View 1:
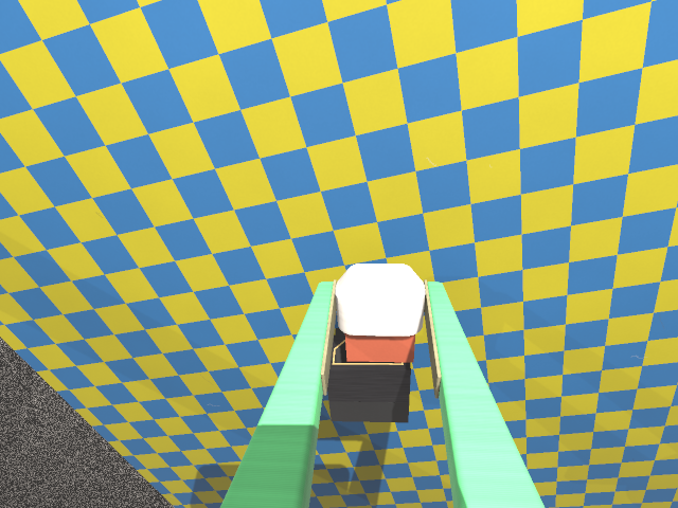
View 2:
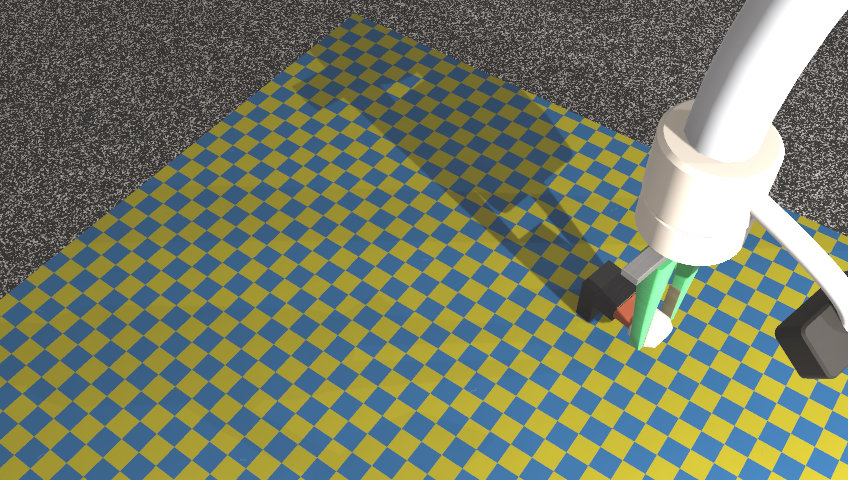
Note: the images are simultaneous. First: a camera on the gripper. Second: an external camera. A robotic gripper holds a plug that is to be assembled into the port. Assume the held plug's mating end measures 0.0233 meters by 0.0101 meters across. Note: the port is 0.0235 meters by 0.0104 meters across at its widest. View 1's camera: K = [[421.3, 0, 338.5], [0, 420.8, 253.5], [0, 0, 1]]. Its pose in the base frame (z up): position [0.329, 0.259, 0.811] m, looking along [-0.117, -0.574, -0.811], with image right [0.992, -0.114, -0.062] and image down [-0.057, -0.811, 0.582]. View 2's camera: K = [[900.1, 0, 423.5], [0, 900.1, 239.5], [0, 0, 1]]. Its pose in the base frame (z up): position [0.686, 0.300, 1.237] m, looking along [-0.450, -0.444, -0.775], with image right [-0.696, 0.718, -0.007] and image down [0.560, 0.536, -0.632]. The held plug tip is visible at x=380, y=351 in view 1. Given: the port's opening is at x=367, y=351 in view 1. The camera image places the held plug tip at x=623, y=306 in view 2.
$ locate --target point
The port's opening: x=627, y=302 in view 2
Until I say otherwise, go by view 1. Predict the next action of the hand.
Move the plug 4.4 mm left. Then slide it straight in.
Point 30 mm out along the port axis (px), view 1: x=365, y=288
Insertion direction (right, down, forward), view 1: [0.06, 0.81, 0.58]
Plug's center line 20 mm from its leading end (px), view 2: x=645, y=323
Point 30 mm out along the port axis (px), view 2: x=660, y=328
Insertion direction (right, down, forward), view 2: [-0.68, -0.56, 0.47]
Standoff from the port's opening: 0.2 mm
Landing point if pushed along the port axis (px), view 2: x=623, y=306
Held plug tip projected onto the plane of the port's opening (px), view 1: x=380, y=351
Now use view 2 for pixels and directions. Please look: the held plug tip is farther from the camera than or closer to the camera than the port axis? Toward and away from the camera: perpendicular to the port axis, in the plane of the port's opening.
Closer
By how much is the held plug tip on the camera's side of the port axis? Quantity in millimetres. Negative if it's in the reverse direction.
2.4
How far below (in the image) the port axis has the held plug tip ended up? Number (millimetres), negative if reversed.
3.7
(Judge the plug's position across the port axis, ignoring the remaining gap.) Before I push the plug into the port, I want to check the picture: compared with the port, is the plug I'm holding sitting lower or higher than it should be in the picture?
lower
